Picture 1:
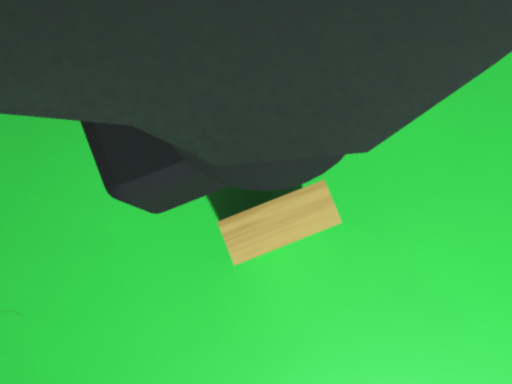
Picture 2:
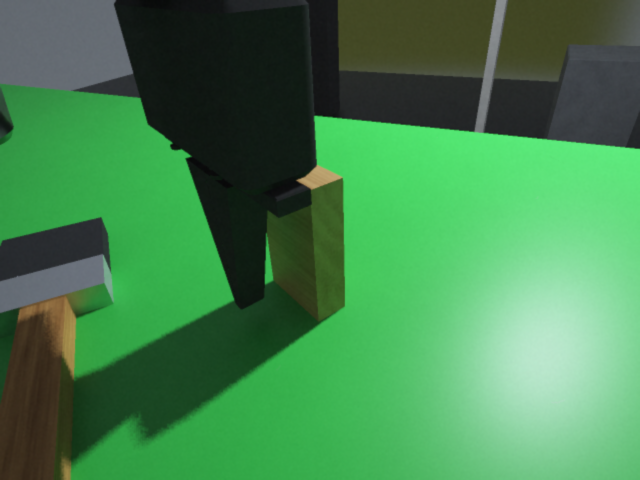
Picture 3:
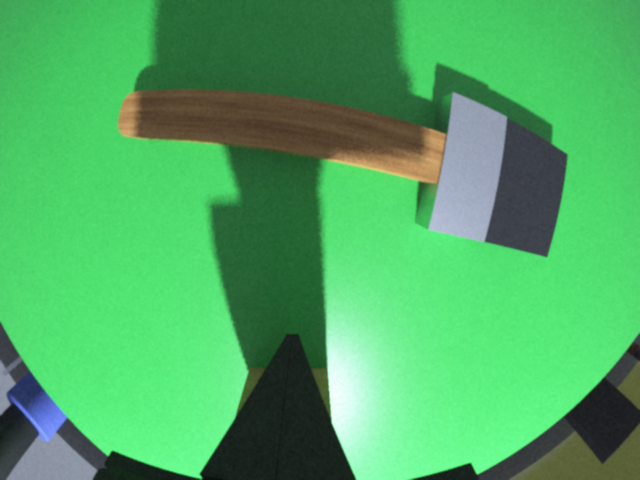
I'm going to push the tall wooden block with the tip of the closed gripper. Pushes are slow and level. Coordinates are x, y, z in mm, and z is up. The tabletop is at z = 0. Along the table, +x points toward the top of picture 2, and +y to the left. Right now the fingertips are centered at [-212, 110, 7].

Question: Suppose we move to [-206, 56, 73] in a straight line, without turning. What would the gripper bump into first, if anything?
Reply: The tall wooden block
